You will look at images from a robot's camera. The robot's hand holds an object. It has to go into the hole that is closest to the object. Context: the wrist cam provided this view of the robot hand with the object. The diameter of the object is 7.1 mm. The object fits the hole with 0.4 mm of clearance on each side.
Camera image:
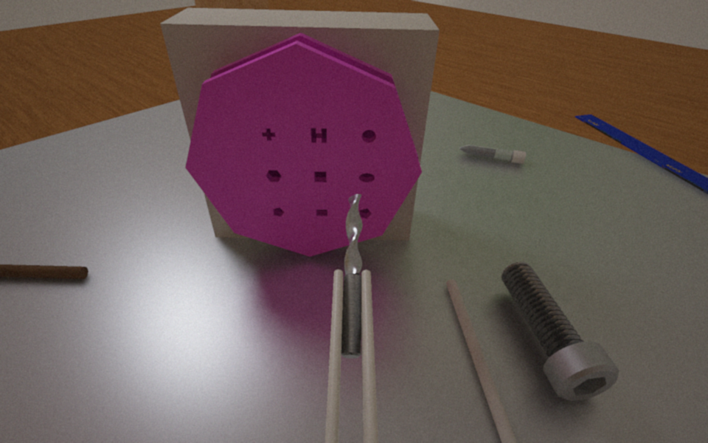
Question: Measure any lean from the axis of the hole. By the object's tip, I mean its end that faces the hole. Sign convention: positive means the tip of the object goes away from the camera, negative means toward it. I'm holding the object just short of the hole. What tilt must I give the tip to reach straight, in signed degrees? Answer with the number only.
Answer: 21
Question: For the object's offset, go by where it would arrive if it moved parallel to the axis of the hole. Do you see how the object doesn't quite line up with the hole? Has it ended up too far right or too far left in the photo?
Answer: It's ended up too far left.
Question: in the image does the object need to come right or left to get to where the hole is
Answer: right
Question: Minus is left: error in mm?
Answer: -7.9 mm
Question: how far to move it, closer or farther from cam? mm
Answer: farther, 2.3 mm
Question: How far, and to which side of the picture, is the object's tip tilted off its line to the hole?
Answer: 2° to the right
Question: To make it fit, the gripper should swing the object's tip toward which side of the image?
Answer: Left
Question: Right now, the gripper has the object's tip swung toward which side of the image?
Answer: Right
